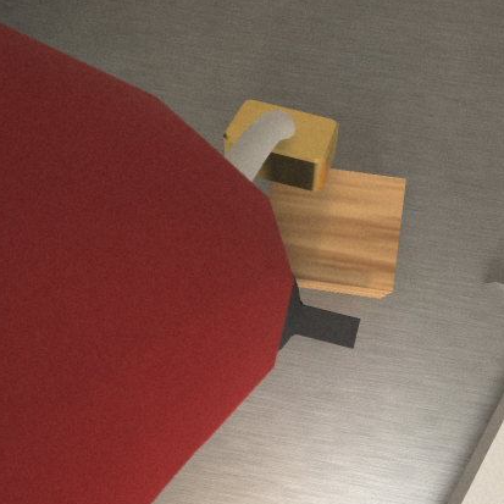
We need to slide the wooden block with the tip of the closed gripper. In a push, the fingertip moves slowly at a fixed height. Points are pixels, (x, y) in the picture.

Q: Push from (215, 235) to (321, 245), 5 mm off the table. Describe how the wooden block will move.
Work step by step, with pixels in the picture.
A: In the picture, it goes mostly right.
The center of mass is at (333, 237). Projected to the push's height, it's at (334, 245).
The push's line passes through the center of mass.
Pushing right, through the center of mass, slides it with almost no turn.
Answer: It slides along with almost no turn.
